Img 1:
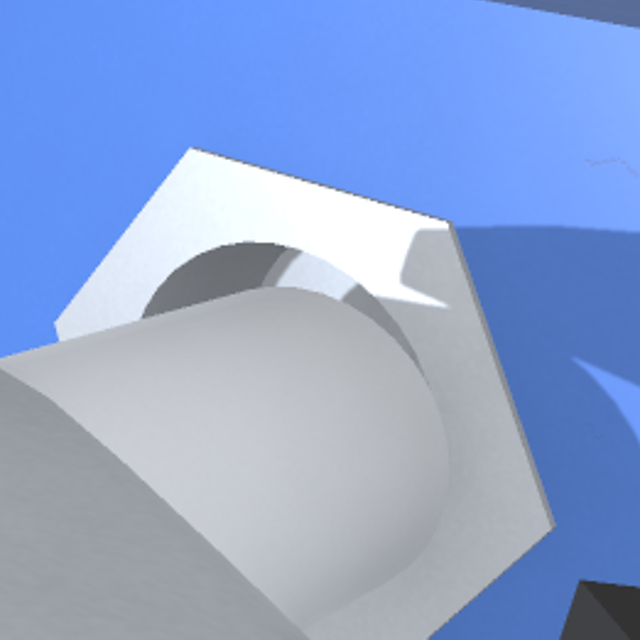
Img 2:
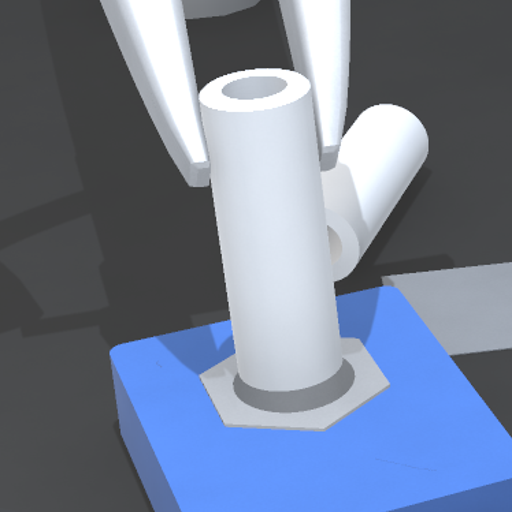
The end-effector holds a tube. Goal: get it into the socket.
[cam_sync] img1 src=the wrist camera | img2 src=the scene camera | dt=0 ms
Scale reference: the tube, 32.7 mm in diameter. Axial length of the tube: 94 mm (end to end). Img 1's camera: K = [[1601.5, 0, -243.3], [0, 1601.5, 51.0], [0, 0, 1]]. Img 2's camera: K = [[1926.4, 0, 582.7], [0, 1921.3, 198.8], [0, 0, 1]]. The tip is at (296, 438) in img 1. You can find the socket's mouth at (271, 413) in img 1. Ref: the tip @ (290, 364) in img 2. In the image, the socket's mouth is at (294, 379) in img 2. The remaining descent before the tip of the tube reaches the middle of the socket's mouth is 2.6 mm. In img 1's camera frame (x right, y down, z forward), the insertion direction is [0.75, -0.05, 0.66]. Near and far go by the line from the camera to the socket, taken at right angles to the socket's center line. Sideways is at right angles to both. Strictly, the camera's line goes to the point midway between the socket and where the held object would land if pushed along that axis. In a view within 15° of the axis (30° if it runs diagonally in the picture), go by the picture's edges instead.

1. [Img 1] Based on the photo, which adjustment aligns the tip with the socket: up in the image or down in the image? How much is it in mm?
Up, 3.4 mm

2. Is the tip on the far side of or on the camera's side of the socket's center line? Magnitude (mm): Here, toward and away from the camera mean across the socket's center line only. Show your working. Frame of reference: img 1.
Img 1: tip at (296, 438), socket at (271, 413)
Img 2: tip at (290, 364), socket at (294, 379)
Let g be the gap along the axis, d the offset away from img 1's camera, and s the offset downward in img 1
s ≈ 3.4 mm
In img 1 it looks -1.3 mm out along the axis: 0.56 g + 0.83 d - 0.01 s = -1.3
In img 2 it looks 4.7 mm out along the axis: 0.85 g - 0.31 d + 0.42 s = 4.7
Solving: g = 2.6 mm, d = -3.3 mm
Final answer: Camera's side, 3.3 mm

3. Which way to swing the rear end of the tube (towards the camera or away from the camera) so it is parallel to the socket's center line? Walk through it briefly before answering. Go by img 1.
If it were straight, the tube would be seen about 34° from end-on
It's seen about 31° from end-on
Its rear end leans 34 - 31 = 3° towards the camera, so its tip points away from the camera
Final answer: Away
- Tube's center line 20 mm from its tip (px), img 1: (198, 479)
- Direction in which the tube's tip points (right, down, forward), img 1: [0.72, -0.03, 0.70]
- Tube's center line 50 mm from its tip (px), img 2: (272, 222)
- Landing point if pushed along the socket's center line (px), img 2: (291, 371)
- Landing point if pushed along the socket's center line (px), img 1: (309, 433)

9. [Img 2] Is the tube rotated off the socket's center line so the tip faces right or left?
Right

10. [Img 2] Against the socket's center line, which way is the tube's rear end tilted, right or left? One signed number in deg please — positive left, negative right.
+2

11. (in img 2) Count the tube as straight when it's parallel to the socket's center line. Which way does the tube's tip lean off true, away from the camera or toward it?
Toward

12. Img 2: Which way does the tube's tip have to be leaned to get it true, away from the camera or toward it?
Away
